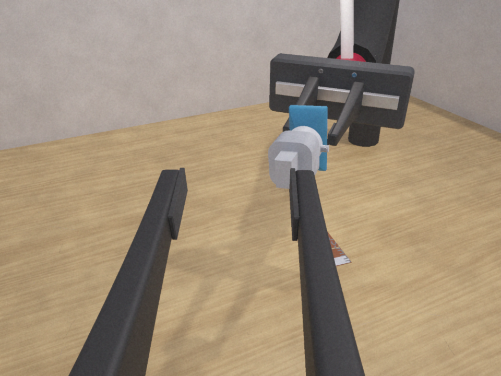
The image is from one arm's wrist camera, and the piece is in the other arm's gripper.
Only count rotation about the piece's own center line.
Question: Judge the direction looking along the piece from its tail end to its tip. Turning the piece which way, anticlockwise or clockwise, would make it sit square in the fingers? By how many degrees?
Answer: anticlockwise, 6°
